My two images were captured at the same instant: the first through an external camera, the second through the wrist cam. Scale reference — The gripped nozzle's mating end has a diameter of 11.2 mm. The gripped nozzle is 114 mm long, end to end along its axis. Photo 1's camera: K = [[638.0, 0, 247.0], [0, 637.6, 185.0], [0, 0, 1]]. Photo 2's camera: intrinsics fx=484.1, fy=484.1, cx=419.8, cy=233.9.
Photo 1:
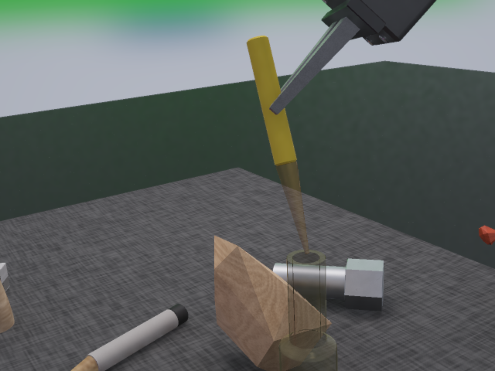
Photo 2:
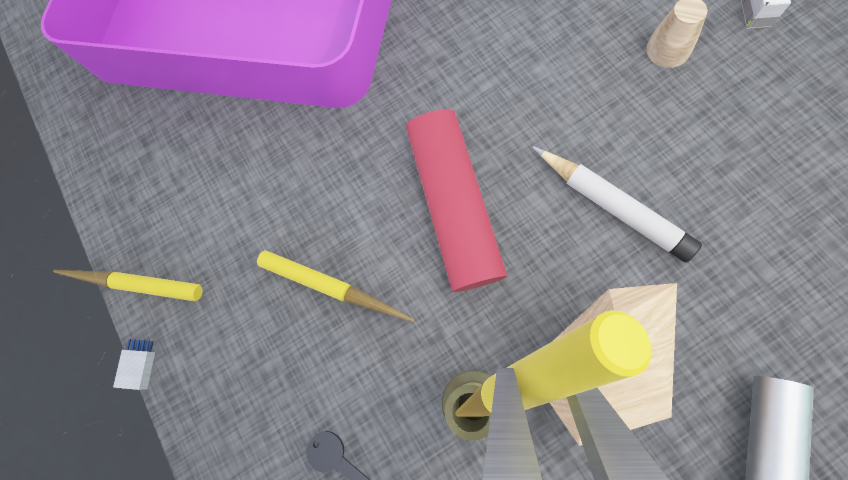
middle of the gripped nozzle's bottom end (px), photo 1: [307, 253]
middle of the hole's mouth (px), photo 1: [306, 257]
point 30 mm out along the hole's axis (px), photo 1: [304, 203]
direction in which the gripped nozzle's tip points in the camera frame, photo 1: [0.23, 0.97, 0.00]
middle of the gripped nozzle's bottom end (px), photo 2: [458, 413]
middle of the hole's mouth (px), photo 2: [470, 412]
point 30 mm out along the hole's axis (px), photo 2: [468, 419]
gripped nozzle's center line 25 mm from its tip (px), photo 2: [477, 405]
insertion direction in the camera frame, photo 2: [0.13, 0.27, 0.95]
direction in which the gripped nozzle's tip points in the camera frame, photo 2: [-0.19, 0.44, 0.88]
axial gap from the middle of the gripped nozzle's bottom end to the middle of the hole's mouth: 4.3 mm
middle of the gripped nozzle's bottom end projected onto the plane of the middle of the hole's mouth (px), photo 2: [458, 412]
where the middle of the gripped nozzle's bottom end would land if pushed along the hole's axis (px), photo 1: [307, 261]
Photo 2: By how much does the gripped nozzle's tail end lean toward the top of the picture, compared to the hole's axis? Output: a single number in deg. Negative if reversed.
10
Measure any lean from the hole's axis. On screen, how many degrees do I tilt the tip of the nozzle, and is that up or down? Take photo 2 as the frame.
10°, up
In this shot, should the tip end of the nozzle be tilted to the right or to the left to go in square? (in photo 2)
It should be tilted to the right.
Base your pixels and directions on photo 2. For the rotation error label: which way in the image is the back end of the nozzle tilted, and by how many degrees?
Right, 18°
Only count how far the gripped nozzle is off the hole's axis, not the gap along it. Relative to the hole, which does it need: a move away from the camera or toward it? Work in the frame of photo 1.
away
